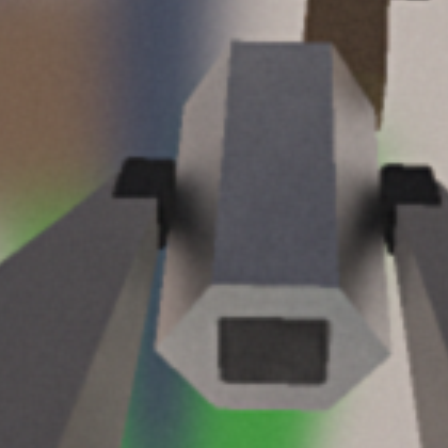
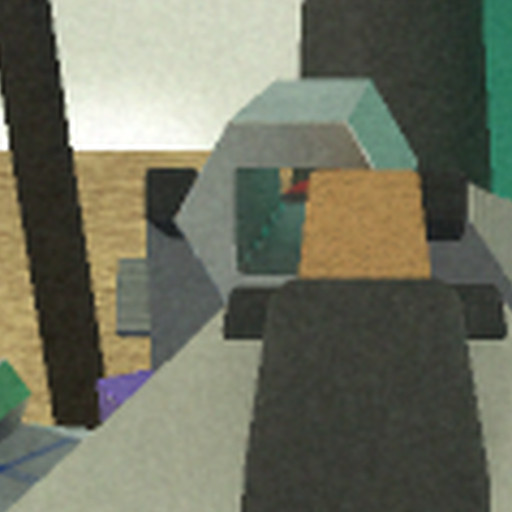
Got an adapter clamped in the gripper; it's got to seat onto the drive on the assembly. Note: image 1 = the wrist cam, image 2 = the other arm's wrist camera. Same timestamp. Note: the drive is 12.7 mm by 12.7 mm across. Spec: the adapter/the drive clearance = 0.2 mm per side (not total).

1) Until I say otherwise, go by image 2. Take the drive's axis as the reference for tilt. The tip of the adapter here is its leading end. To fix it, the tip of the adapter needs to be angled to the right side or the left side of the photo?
It needs to be angled to the right side.
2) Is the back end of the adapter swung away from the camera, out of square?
Yes
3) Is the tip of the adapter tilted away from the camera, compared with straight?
No
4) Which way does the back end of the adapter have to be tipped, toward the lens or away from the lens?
Toward the lens
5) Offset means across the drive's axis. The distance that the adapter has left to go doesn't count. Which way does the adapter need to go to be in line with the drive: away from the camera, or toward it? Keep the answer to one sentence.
It needs to go toward the camera.
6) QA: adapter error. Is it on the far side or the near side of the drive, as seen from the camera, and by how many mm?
Far side, 1 mm
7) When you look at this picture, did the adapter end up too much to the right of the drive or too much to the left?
left
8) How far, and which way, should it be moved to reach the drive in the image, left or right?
9 mm right
